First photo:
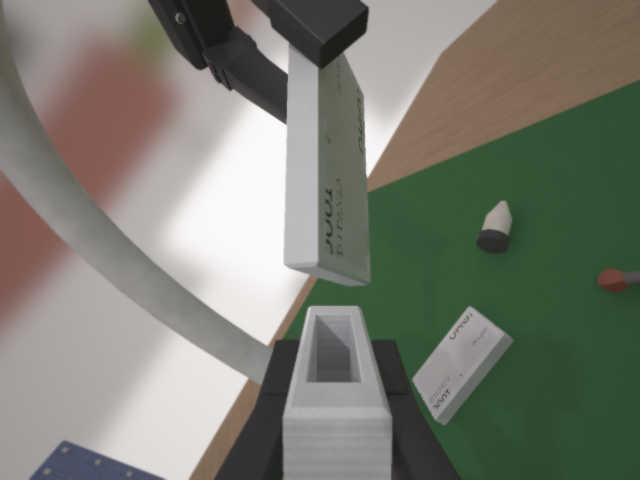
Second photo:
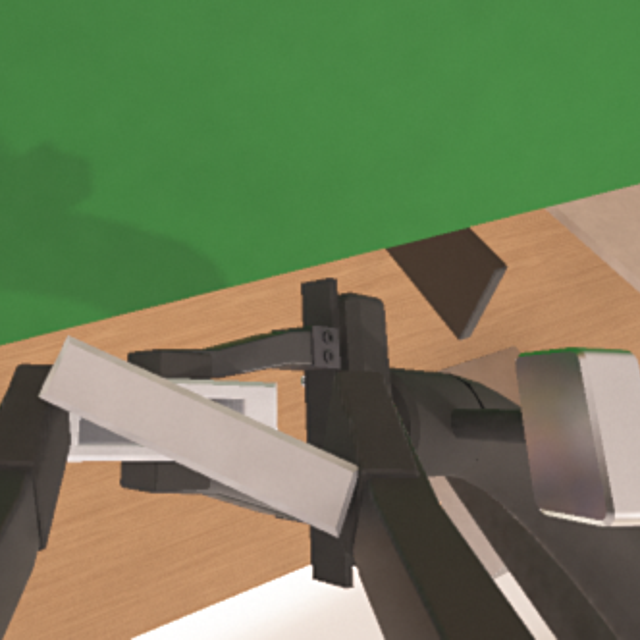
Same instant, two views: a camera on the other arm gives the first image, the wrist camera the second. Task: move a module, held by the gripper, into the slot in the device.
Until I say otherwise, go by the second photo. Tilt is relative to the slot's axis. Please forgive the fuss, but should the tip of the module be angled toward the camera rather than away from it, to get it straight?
Yes
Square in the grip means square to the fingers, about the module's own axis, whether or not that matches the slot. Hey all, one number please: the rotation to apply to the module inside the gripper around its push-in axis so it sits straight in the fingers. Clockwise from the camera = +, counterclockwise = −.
-22°
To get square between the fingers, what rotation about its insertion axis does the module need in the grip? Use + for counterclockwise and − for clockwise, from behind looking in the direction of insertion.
22°
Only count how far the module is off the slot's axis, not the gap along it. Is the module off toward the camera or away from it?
away
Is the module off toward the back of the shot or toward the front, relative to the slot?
Toward the back
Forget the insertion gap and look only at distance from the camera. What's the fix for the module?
Move it toward the camera.
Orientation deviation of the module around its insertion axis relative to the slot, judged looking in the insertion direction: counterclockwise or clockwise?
clockwise
